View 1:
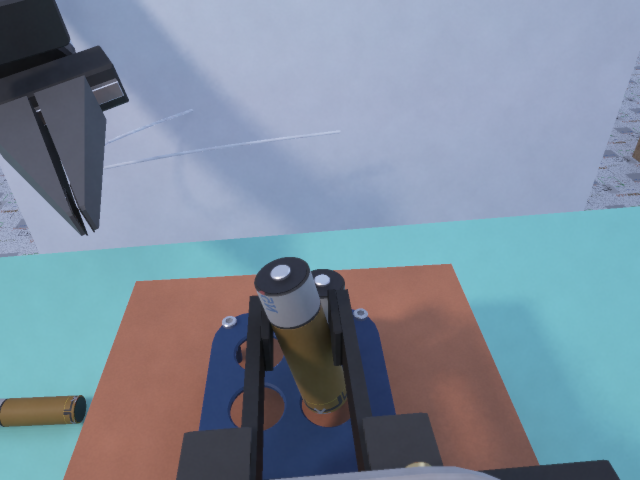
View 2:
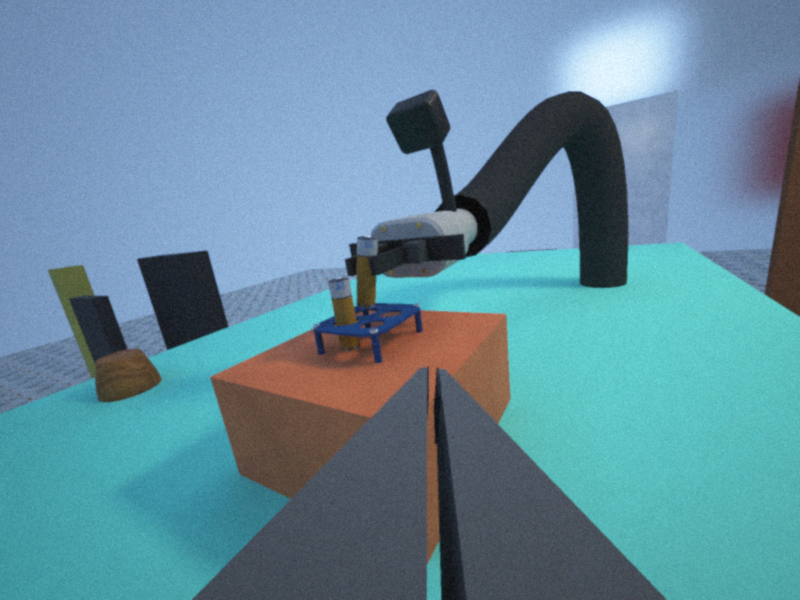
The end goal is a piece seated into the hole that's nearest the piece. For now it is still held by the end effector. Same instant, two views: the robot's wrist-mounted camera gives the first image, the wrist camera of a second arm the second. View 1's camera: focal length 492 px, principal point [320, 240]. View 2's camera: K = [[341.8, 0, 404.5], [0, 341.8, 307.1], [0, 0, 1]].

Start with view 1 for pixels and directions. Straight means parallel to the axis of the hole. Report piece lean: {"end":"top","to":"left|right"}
{"end":"top","to":"left"}
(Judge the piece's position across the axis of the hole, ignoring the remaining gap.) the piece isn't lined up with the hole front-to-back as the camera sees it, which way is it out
forward, toward the camera
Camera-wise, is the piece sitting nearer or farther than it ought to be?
nearer
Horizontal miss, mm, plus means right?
-1 mm
